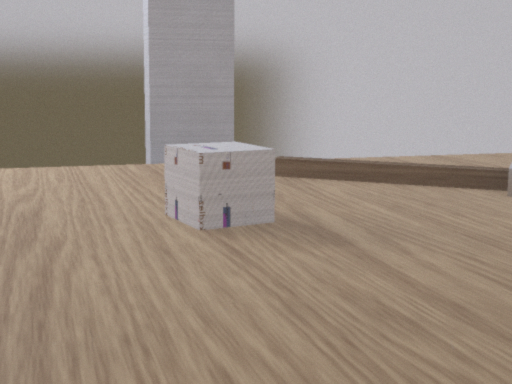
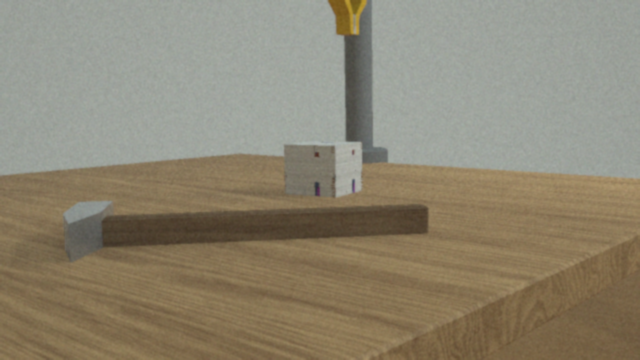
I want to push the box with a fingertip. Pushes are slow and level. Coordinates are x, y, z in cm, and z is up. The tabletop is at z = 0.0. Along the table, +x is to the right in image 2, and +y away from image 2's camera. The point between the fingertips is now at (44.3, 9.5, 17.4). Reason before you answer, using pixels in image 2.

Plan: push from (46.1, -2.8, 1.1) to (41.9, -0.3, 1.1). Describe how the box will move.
Center of mass: (323, 167)
Path: (371, 184) to (330, 182)
The line of the push goes through the center of mass.
That leaves almost no lever to turn it.
Answer: It slides along with almost no turn.
